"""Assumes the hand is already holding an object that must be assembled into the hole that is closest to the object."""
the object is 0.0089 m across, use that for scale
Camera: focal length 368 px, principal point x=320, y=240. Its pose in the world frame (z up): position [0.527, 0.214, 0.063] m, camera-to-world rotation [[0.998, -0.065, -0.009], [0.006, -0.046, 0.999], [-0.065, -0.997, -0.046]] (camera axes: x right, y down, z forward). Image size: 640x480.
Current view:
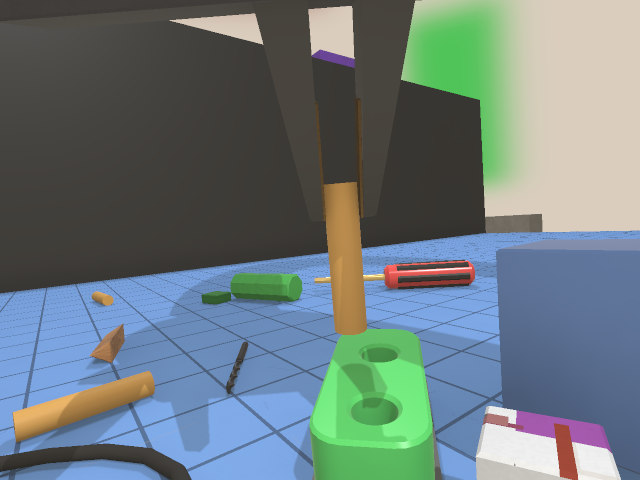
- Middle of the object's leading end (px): x=350, y=328
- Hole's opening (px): x=379, y=352
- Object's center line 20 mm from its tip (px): x=345, y=257
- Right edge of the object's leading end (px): x=367, y=327
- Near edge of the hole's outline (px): x=380, y=360
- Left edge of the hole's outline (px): x=361, y=353
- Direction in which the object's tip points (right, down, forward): [0.09, 0.99, 0.15]
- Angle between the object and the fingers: 17.8°

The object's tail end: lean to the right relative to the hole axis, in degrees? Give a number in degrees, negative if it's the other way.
0.0

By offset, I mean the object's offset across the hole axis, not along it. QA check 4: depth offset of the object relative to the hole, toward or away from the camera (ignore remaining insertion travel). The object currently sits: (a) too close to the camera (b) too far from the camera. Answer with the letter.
a

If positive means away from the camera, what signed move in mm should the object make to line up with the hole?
+3.2 mm

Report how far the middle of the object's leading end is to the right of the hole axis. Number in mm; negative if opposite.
-7.4

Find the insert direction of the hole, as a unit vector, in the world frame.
[0.02, 0.10, -0.99]

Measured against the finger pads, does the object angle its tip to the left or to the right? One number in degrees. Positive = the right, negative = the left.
0.0

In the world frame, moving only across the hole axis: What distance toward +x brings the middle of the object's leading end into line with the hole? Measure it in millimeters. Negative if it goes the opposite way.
7.7

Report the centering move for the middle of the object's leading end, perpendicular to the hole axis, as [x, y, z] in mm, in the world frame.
[7.7, 2.5, 0.4]
